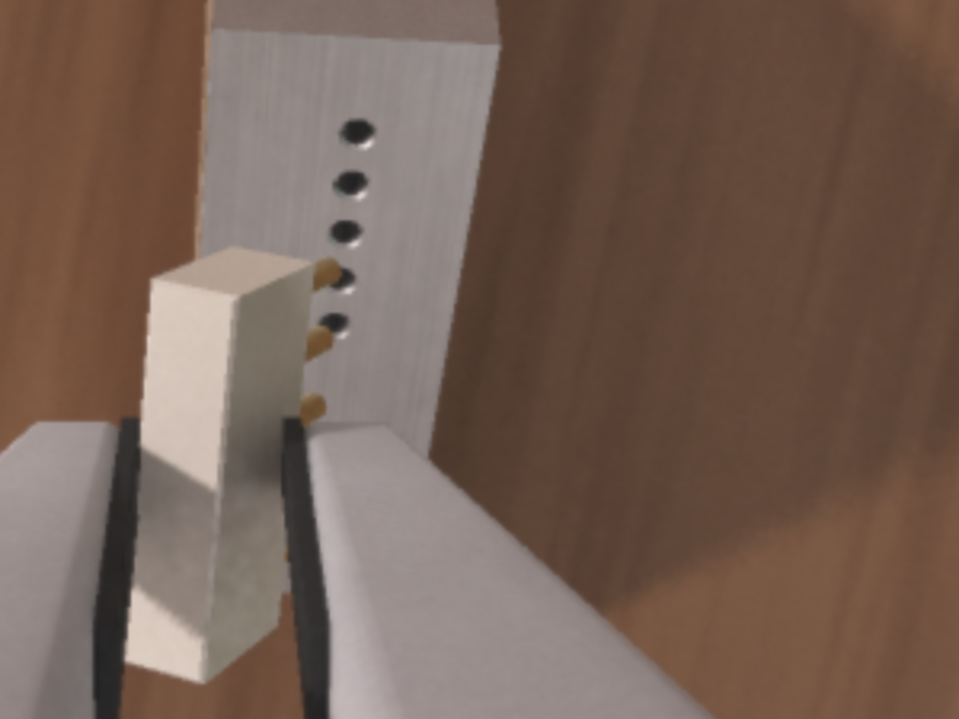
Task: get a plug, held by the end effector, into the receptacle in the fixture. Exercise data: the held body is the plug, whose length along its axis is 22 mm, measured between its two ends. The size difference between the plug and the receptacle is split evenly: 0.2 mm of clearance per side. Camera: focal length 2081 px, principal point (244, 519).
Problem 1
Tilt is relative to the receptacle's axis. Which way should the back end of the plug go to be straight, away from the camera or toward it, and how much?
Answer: Away from the camera, 31 degrees.
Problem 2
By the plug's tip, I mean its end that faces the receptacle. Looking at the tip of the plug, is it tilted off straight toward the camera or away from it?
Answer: Away
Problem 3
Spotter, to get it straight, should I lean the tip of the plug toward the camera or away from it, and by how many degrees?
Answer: Toward the camera, 31°
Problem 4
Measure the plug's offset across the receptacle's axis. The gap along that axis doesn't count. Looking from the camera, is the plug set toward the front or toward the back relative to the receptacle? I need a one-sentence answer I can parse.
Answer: It is set toward the front.
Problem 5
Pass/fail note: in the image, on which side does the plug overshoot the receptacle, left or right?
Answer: Left
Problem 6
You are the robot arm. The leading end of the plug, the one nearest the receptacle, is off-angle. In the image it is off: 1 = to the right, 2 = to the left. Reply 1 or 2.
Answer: 1
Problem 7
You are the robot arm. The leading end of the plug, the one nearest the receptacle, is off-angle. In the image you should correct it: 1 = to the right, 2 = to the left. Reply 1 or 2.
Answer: 2
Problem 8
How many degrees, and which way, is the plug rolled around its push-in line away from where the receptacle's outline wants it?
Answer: 5° counterclockwise.
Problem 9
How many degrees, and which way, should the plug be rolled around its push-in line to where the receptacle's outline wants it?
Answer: 5° clockwise.
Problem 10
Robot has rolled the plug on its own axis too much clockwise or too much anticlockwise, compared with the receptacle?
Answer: anticlockwise
